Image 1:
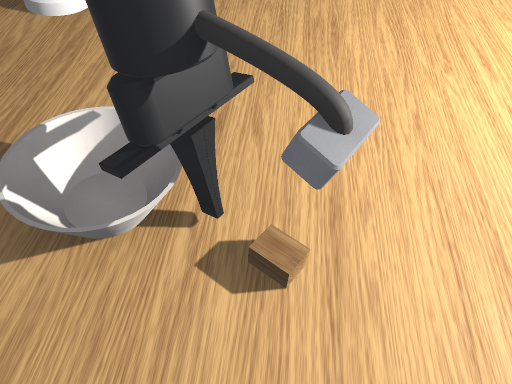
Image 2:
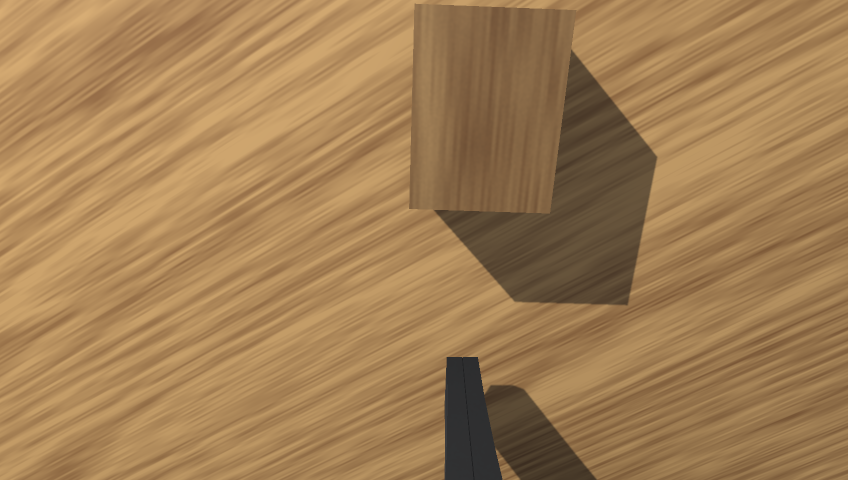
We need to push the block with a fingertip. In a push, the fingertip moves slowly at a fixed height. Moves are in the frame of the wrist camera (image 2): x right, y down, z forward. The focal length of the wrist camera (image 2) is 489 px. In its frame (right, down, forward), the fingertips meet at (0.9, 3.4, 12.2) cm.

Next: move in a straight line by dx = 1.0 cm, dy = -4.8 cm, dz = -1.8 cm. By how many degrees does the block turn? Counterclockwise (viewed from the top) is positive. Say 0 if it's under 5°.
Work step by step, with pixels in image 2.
The push goes from (460, 377) to (511, 174).
In image 2, it goes mostly up.
The center of mass is at (480, 110).
The push's line passes right of the center of mass.
Pushing up, right of the center of mass, turns it counterclockwise.
Answer: 12

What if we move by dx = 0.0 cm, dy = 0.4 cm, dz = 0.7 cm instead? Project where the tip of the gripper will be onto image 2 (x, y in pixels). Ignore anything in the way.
(458, 386)
